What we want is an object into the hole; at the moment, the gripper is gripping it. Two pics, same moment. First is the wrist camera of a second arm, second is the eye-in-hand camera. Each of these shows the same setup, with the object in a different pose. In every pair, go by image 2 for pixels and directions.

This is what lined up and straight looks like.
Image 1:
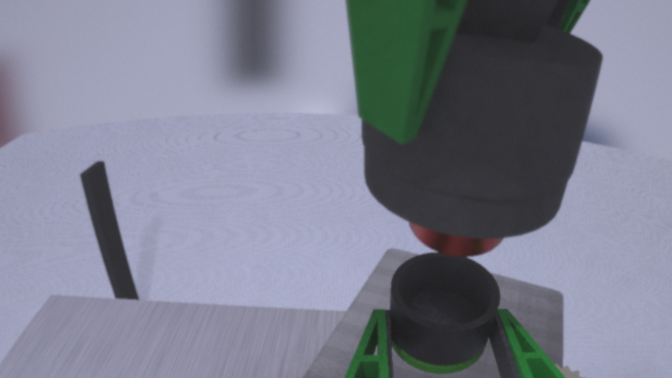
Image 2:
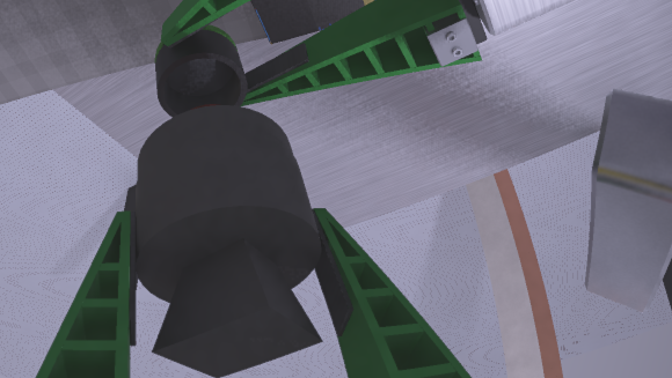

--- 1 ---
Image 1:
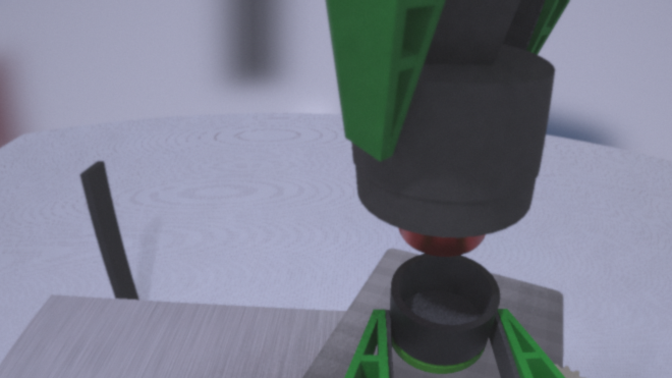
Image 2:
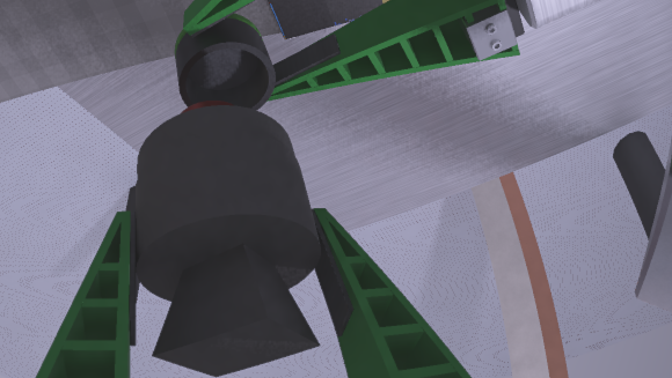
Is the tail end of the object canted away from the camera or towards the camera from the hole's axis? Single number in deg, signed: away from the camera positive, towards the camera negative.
3

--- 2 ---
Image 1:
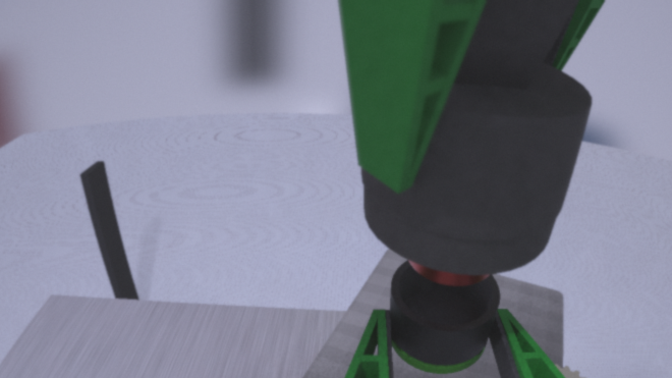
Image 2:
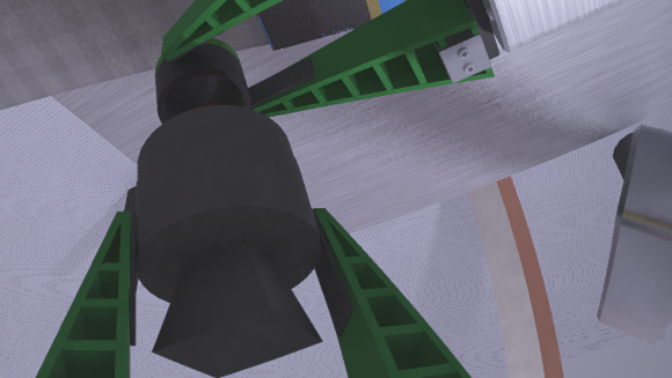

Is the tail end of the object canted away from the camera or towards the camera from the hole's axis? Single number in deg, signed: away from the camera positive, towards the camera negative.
0

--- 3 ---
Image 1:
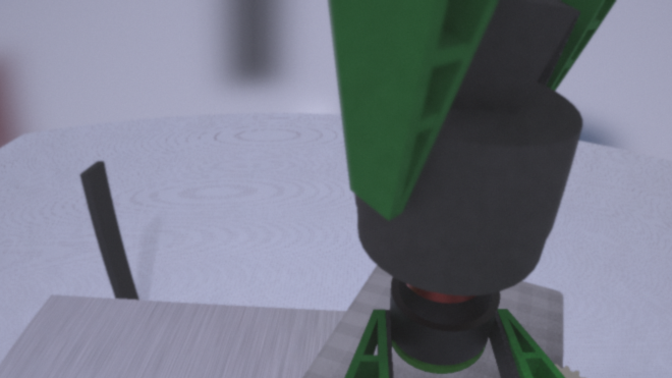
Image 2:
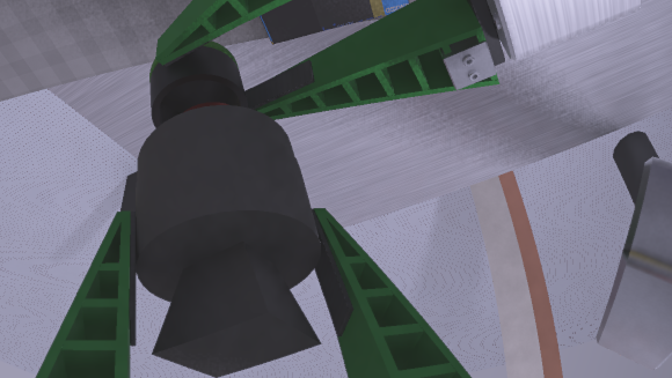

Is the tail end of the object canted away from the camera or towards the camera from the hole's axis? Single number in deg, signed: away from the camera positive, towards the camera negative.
0
